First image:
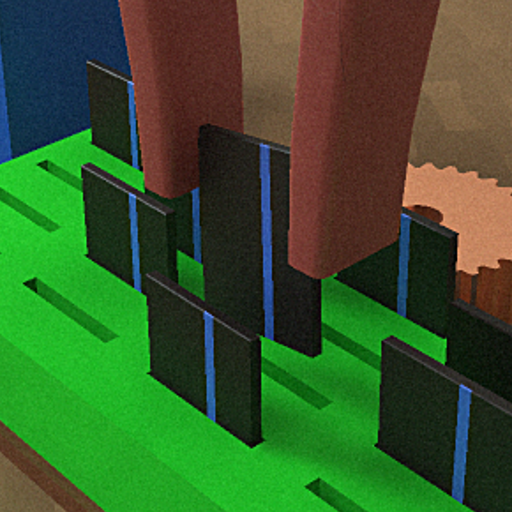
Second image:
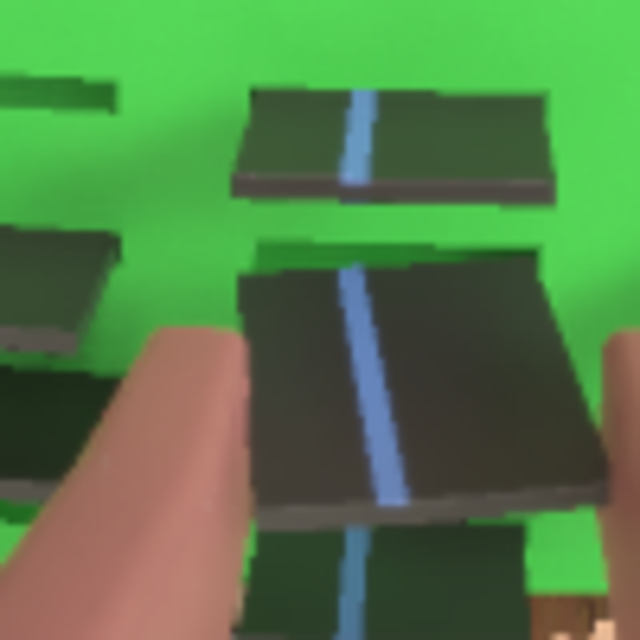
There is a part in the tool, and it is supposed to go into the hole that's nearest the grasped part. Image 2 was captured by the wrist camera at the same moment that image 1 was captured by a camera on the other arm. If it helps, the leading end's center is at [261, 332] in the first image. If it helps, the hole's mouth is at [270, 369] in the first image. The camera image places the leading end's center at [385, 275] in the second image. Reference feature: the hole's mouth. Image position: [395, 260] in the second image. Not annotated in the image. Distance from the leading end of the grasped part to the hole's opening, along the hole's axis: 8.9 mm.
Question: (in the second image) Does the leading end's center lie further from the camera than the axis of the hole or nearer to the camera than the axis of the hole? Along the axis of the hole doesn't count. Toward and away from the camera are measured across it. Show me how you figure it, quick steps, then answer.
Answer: The second image: leading end at [385, 275], hole at [395, 260]
The first image: leading end at [261, 332], hole at [270, 369]
Let g be the gap along the axis, d the offset away from the second image's camera, and s the offset to the right in the second image
s ≈ -0.8 mm
In the second image it looks 1.3 mm out along the axis: 0.41 g + 0.91 d + 0.01 s = 1.3
In the first image it looks 5.8 mm out along the axis: 0.8 g + 0.39 d + 0.45 s = 5.8
Solving: g = 9.0 mm, d = -2.6 mm
Final answer: nearer

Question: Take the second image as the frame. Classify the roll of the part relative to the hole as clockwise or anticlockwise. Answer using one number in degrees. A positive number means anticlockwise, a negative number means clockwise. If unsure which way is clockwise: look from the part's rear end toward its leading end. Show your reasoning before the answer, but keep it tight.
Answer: Across its leading end, its midline runs from [236, 281] to [532, 265]
Matched to the hole, that would run from [236, 278] to [532, 268]
So it's rolled about 1° anticlockwise
Final answer: 1

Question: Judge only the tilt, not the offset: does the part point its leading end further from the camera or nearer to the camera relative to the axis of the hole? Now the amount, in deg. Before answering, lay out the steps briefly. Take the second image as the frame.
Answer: If it were straight, the part would be seen about 25° from end-on
It's seen about 31° from end-on
Its rear end leans 31 - 25 = 6° further from the camera, so its leading end points nearer to the camera
Final answer: nearer, 6°

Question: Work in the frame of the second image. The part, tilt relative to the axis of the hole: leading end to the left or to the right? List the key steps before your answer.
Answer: Leading end at [385, 275]
30 mm back along its center line: [433, 494]
If it were straight, that would be at [373, 458]
The difference has a component of 62.5 px to the right
At about 15.19 px/mm, that's 62.5 / 15.19 = 4.1 mm
Its rear end leans asin(4.1 / 30) = 8° that way, so its leading end points to the left
Final answer: left
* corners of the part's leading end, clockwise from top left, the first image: [204, 311], [214, 307], [322, 354], [312, 359]
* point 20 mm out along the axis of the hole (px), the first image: [269, 265]
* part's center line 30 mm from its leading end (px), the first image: [256, 152]
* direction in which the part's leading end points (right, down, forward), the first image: [0.08, 0.95, 0.31]
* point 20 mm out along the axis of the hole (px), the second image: [390, 364]
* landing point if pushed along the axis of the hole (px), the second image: [388, 232]
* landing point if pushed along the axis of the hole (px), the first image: [261, 377]

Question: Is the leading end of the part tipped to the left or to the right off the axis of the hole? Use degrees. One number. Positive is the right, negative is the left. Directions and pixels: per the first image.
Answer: 1

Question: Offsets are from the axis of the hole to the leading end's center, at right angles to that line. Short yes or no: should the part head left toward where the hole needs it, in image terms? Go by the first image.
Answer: No

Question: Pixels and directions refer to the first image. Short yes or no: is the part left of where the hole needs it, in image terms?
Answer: Yes
